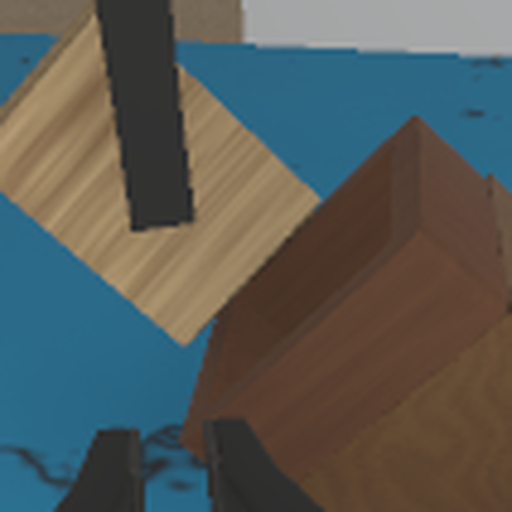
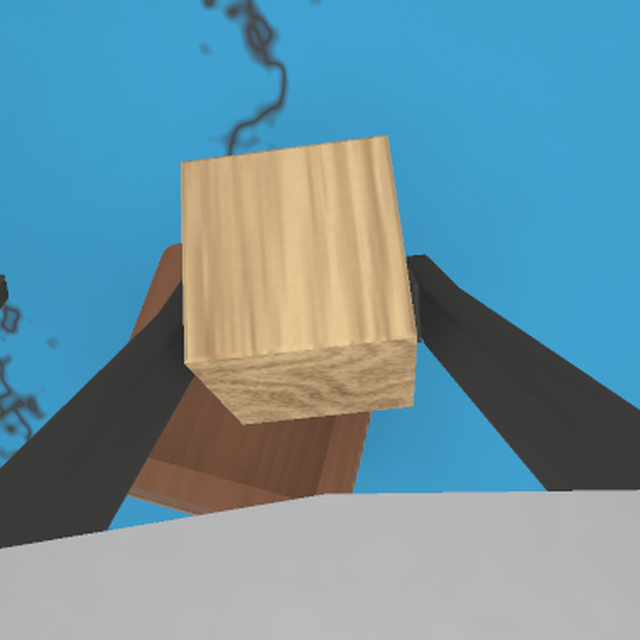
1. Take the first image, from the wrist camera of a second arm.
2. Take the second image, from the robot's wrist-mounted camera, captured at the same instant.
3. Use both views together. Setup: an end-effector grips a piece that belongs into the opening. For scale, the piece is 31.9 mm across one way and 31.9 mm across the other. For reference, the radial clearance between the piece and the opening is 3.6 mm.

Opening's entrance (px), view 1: (302, 272)
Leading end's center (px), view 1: (236, 253)
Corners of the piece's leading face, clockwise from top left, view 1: (279, 172), (319, 204), (188, 344), (166, 295)
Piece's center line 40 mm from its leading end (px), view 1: (59, 93)
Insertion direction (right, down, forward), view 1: [0.76, 0.61, 0.23]
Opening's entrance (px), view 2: (244, 378)
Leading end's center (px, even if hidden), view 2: (320, 334)
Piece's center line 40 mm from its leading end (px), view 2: (294, 254)
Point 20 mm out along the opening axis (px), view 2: (233, 347)
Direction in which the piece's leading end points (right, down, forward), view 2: [0.11, 0.40, 0.91]
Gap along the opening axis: 7 mm
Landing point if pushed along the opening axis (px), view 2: (320, 346)
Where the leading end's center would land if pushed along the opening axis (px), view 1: (266, 279)
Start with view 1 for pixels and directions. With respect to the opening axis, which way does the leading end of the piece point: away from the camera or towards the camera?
Away
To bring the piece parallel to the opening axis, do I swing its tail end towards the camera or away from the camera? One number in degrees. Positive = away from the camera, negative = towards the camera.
5
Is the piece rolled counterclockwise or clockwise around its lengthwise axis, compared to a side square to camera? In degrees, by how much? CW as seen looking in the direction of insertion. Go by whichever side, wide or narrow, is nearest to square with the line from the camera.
Clockwise, 3°
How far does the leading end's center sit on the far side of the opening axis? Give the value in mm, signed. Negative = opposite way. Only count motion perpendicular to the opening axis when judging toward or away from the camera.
16
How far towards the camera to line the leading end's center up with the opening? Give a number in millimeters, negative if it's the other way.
16
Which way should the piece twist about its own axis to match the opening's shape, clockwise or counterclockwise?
Clockwise
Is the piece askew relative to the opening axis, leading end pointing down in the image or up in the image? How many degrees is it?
Down, 1°
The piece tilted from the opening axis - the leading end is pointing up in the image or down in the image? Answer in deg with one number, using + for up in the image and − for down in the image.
-1
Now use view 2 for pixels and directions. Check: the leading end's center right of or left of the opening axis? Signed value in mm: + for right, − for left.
16
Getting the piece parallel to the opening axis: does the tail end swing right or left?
Right
